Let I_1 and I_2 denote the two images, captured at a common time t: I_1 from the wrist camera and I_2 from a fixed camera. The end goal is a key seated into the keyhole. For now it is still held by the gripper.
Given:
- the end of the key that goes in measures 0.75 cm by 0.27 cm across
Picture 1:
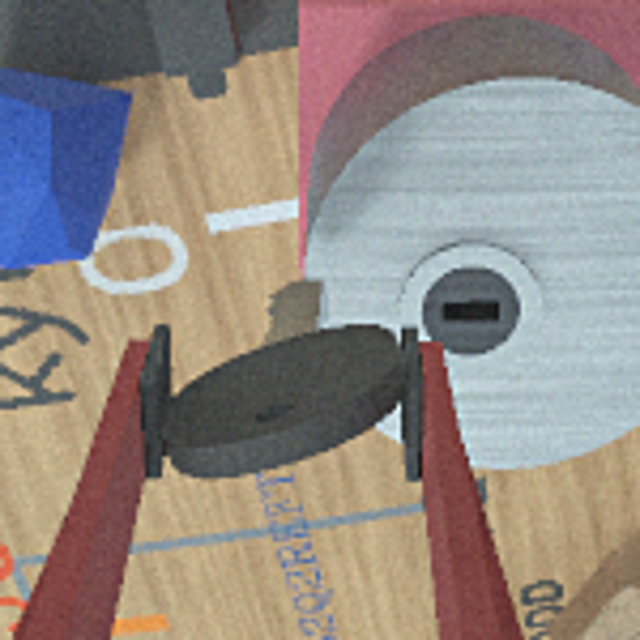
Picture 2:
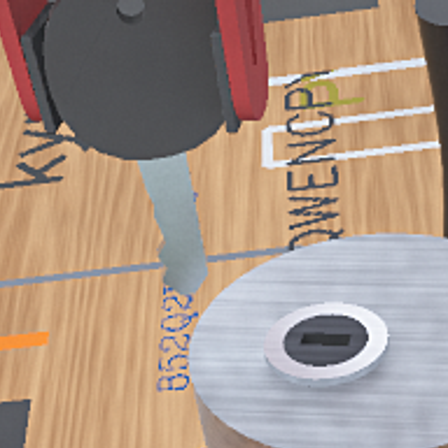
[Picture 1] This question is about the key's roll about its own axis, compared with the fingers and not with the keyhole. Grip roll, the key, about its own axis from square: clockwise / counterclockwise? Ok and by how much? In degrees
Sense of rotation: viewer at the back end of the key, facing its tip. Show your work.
Across its tip, its midline runs from [291, 292] to [307, 287]
Square in the fingers, that would run from [290, 290] to [307, 290]
So it's rolled about 19° counterclockwise
Answer: counterclockwise, 19°
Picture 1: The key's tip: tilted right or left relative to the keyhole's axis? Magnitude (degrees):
right, 1°
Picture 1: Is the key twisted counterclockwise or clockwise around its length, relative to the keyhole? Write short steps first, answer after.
Across its tip, its midline runs from [291, 292] to [307, 287]
Matched to the keyhole, that would run from [290, 290] to [307, 290]
So it's rolled about 19° counterclockwise
Answer: counterclockwise
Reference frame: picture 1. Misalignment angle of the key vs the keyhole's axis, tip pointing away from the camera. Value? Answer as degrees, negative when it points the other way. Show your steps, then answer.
If it were straight, the key would be seen about 23° from end-on
It's seen about 19° from end-on
Its back end leans 23 - 19 = 4° closer to the camera, so its tip points farther from the camera
Answer: 4
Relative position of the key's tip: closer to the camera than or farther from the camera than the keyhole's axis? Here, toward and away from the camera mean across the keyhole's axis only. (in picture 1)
closer
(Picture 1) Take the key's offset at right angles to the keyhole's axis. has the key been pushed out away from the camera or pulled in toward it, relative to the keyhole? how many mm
pulled in toward the camera, 7.5 mm
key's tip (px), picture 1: [299, 290]
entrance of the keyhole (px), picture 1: [470, 311]
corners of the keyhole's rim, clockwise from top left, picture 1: [442, 302], [499, 301], [498, 321], [442, 321]
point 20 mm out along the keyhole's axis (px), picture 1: [485, 377]
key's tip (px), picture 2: [187, 290]
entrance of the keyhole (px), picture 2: [325, 339]
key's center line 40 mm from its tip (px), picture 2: [137, 39]
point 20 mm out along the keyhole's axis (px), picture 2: [311, 229]
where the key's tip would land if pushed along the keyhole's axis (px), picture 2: [193, 315]
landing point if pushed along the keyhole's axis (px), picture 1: [300, 276]
